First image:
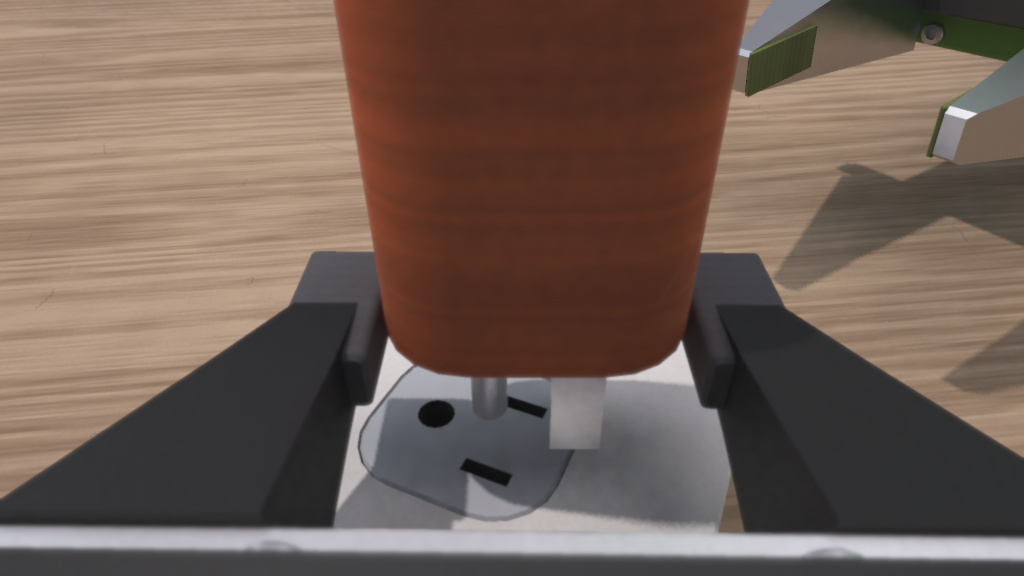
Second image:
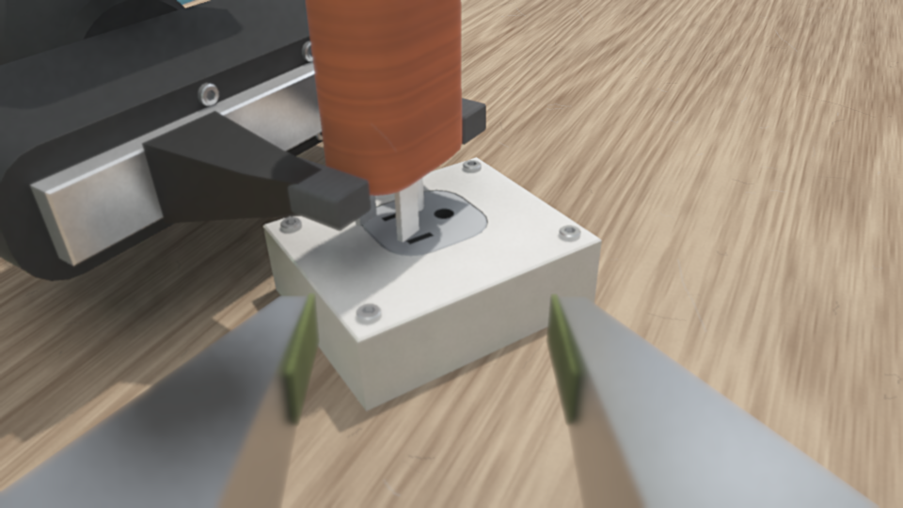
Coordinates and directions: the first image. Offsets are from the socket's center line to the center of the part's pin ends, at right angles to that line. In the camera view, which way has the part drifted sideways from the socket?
To the right
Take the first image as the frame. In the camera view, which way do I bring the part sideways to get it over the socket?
To the left
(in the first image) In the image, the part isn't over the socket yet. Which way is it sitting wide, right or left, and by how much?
Right, 8.4 mm
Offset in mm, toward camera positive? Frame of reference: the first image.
1.2 mm
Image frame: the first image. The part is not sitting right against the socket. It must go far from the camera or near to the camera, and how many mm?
Far from the camera, by 1.2 mm.
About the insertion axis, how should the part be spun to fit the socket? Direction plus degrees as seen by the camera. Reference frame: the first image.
CW 23°
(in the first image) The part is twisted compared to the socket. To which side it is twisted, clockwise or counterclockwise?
Counterclockwise
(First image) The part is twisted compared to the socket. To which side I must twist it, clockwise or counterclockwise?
Clockwise
